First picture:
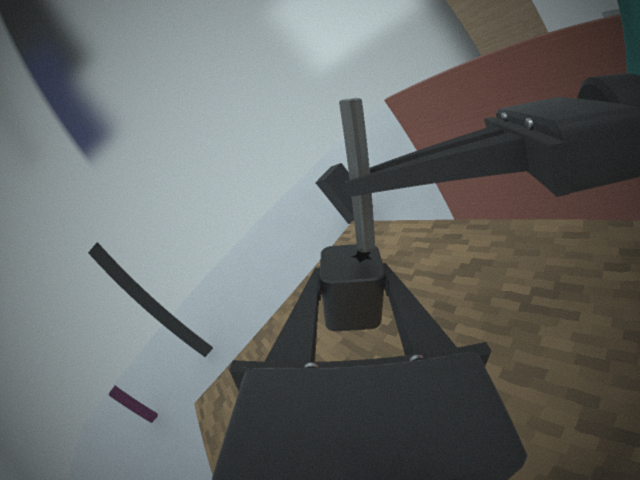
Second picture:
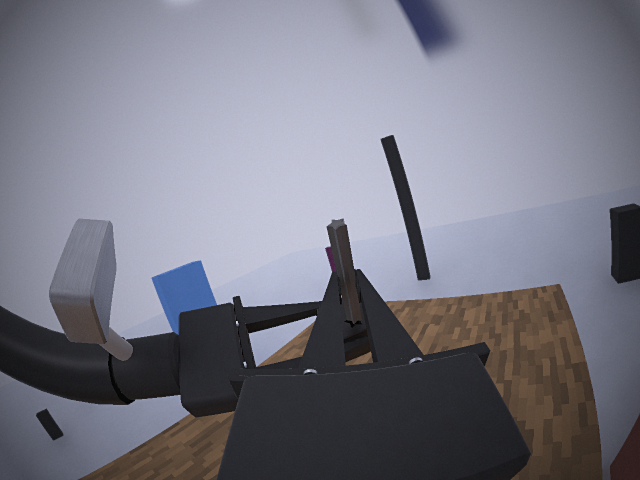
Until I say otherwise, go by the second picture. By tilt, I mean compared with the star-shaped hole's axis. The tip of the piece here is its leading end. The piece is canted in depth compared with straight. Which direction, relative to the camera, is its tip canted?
Toward the camera

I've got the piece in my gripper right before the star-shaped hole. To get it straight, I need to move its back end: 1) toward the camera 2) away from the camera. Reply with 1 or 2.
1

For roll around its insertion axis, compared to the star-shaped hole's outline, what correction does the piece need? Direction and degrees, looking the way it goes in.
Clockwise 8°

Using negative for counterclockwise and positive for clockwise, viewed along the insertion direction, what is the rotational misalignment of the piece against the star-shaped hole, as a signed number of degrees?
-8°

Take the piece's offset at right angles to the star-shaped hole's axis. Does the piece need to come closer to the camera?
No.

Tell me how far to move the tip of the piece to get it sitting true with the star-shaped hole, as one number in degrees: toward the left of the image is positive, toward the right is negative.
4°
